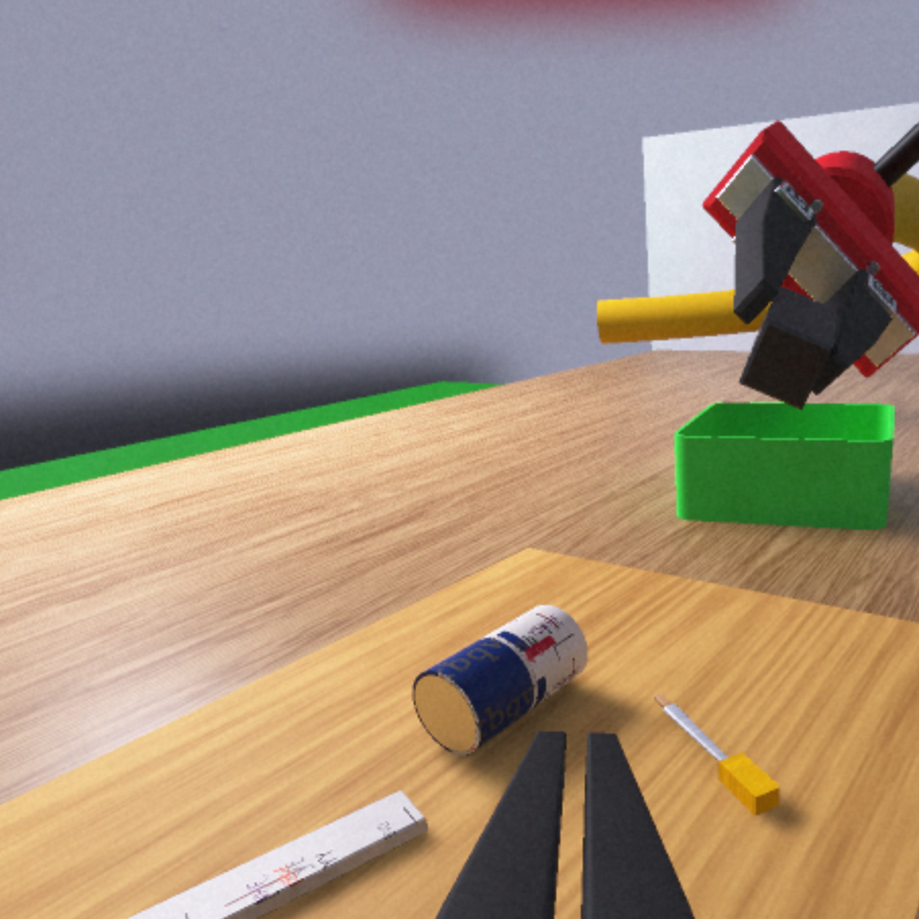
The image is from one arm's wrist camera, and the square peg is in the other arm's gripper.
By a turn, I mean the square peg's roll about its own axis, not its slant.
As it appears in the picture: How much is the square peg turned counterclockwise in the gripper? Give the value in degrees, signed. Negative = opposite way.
21.4
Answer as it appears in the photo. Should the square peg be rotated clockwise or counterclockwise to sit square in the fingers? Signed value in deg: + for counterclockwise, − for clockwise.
-21.4
